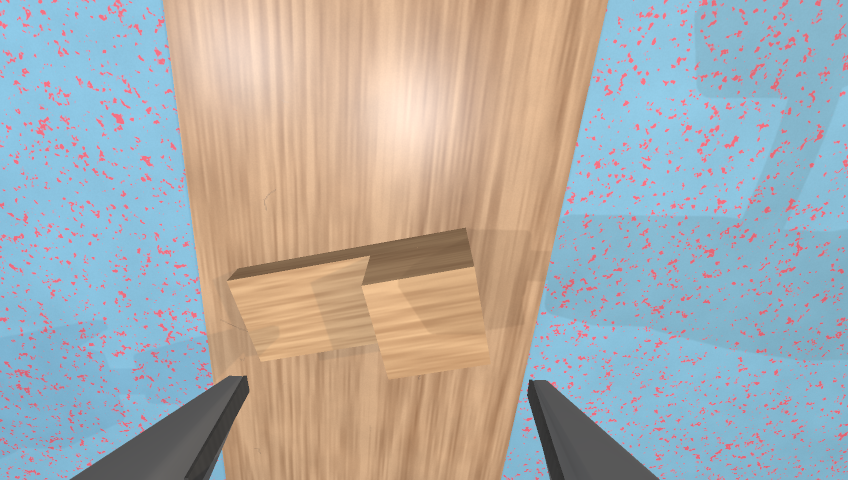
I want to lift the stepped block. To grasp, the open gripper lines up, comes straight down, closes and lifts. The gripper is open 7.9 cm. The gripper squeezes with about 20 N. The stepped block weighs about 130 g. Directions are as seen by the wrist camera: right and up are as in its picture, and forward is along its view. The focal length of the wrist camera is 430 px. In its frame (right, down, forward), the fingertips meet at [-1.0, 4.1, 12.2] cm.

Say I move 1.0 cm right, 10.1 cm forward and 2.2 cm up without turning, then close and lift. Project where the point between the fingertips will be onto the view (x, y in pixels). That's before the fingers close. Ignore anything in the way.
[424, 277]

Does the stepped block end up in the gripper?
Yes.

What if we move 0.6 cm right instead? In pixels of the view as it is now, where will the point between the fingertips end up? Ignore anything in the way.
[407, 385]

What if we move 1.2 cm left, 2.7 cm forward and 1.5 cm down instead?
[360, 401]
